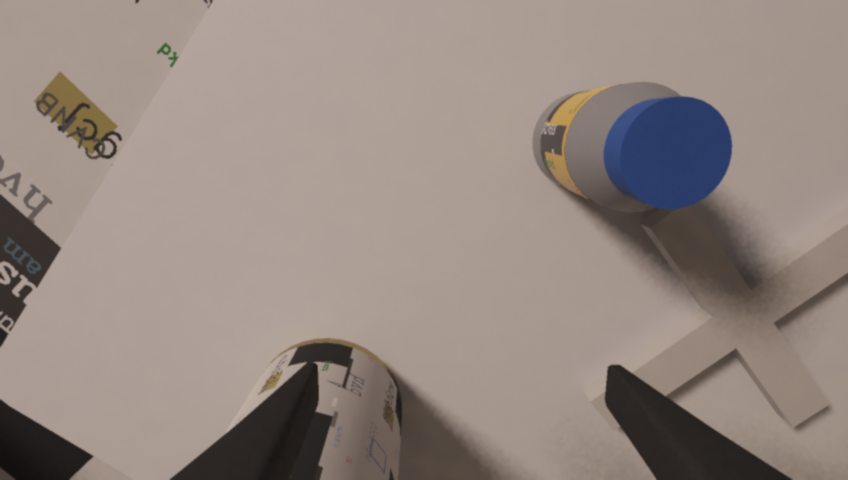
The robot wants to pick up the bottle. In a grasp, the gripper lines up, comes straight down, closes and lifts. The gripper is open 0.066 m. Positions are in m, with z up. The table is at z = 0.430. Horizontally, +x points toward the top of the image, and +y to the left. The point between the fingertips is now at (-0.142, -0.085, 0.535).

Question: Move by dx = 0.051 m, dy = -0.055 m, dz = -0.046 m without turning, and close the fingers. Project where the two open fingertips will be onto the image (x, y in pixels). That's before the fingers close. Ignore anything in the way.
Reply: (528, 145) and (753, 147)

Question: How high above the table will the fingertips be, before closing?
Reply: 0.059 m

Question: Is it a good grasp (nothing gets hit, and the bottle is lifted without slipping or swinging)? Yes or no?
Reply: Yes
